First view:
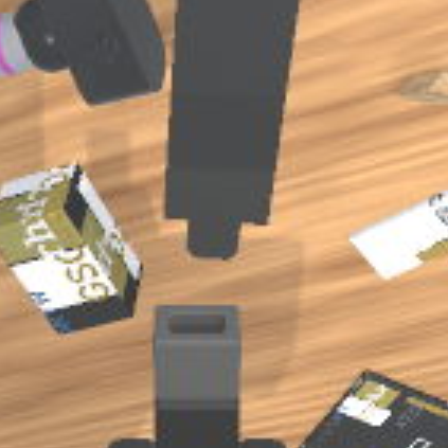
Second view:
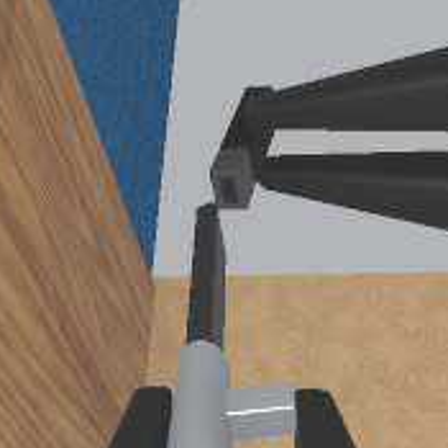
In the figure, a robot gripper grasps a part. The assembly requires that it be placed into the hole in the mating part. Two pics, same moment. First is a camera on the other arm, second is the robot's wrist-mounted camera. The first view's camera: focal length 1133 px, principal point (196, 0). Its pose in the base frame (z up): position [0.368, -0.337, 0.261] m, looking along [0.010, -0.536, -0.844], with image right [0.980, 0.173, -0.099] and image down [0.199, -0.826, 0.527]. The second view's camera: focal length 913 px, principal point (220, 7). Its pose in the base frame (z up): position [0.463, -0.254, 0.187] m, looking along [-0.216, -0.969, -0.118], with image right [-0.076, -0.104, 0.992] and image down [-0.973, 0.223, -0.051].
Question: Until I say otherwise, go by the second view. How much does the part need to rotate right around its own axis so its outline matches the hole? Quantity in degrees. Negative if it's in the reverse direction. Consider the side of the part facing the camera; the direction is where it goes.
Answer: -2

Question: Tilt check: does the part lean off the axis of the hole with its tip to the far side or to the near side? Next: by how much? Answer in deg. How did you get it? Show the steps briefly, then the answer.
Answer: If it were straight, the part would be seen about 40° from end-on
It's seen about 31° from end-on
Its back end leans 40 - 31 = 9° to the near side, so its tip points to the far side
Answer: 9° to the far side

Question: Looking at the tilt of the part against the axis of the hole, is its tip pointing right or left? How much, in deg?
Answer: 10° left

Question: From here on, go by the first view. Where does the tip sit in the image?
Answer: (211, 252)

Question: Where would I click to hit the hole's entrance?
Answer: (196, 322)

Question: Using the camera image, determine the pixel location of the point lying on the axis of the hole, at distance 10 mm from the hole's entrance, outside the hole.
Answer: (196, 255)

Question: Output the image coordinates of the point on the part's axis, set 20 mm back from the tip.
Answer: (223, 132)

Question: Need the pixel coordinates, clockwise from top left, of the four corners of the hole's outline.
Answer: (168, 312), (225, 312), (226, 332), (167, 332)

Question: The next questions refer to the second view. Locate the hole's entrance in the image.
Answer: (228, 191)

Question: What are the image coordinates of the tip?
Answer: (212, 211)

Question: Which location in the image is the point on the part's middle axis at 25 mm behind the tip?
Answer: (209, 281)

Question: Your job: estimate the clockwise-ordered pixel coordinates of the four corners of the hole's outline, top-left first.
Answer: (217, 178), (232, 177), (238, 204), (223, 204)

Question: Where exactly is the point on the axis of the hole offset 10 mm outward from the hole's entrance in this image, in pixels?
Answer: (217, 218)

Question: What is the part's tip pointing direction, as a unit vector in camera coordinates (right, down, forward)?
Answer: [0.02, -0.32, 0.95]

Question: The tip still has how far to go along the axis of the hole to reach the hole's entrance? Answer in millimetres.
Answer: 9.9 mm

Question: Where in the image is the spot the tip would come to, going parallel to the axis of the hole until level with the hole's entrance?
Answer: (223, 184)

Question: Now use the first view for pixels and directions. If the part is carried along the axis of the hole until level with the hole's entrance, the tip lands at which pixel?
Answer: (211, 318)

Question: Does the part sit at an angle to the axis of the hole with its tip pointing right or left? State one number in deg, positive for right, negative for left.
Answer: -4

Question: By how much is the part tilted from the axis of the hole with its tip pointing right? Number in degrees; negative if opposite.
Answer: -4
